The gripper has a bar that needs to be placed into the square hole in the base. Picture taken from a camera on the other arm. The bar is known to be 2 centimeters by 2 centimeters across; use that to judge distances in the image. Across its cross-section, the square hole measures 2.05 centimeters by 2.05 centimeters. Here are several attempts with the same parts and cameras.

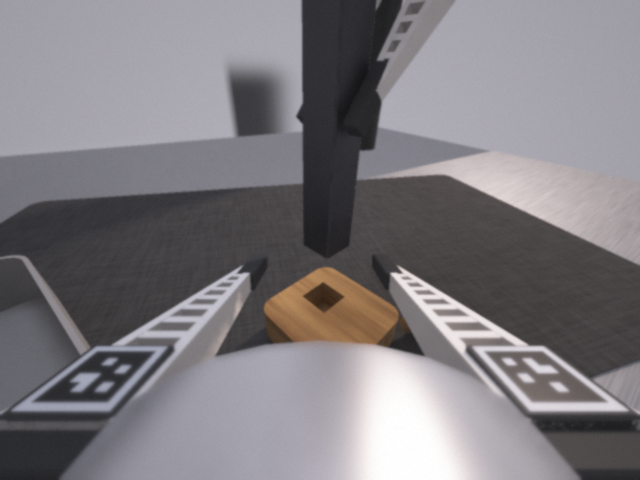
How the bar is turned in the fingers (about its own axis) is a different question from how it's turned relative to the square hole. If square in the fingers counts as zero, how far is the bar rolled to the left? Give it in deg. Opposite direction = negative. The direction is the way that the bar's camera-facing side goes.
0

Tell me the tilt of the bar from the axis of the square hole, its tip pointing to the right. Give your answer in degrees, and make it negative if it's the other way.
0

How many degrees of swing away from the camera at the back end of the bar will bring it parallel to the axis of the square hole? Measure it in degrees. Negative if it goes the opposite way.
0

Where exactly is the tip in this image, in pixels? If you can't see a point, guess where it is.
(326,244)

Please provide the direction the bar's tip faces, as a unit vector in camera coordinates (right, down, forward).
[-0.03, 0.84, 0.54]

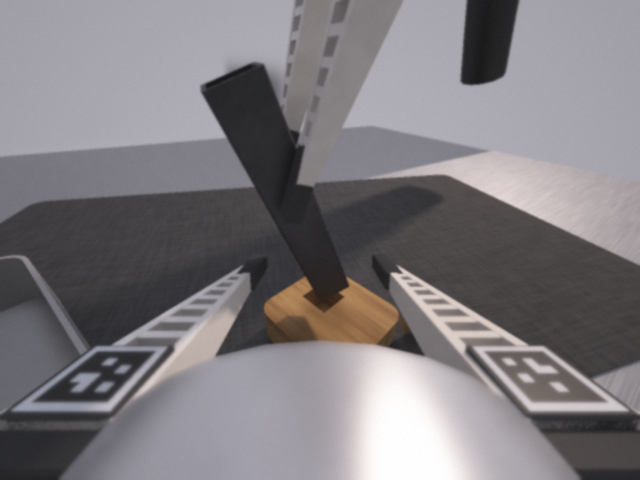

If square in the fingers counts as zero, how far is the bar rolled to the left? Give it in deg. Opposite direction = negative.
0

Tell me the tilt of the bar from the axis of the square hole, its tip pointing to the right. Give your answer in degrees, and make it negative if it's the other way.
18

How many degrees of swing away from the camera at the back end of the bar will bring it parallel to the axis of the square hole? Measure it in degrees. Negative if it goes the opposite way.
13

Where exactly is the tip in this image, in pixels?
(328,282)

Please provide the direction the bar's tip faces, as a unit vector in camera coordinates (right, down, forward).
[0.30, 0.69, 0.66]

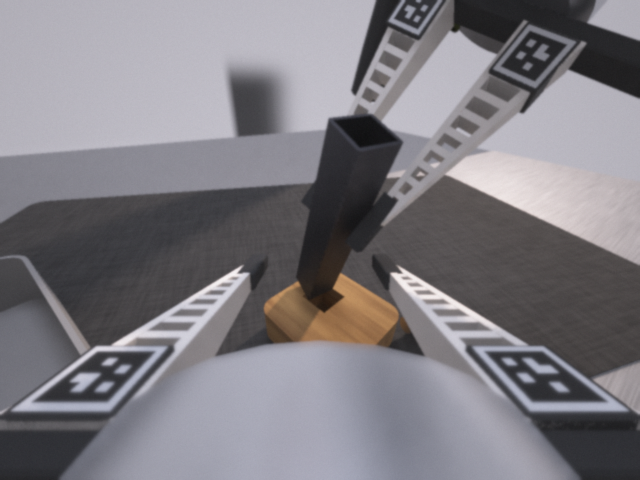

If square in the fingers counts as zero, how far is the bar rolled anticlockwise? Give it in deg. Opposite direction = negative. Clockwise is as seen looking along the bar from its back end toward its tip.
-14

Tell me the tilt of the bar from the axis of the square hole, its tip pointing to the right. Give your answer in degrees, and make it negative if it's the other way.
-9

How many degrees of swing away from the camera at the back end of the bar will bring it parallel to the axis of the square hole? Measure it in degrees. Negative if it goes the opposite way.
20

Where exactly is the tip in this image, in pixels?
(314,282)

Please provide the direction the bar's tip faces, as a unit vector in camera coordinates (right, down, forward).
[-0.17, 0.60, 0.78]

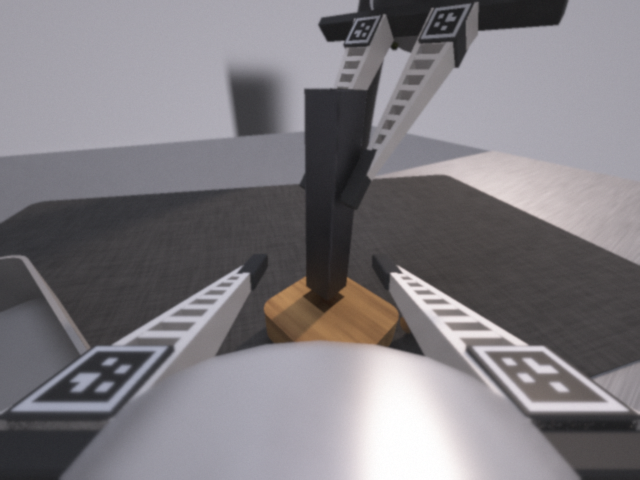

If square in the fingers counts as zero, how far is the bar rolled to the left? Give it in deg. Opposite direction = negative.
0

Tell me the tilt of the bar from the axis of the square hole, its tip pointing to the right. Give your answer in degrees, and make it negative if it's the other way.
0

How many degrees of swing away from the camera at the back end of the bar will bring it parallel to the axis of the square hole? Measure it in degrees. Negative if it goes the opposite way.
0

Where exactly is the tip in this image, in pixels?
(326,285)

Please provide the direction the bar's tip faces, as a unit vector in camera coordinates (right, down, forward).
[-0.02, 0.84, 0.54]

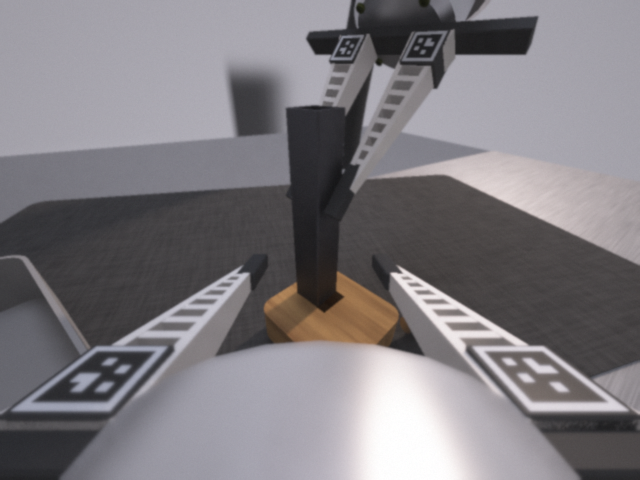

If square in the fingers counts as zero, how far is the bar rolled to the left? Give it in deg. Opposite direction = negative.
0

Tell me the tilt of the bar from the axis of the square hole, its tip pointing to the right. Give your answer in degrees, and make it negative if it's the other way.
2

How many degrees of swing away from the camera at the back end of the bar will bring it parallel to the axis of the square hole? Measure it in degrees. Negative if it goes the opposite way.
0

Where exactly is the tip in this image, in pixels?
(316,291)

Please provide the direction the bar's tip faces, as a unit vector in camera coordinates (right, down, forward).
[0.00, 0.84, 0.54]
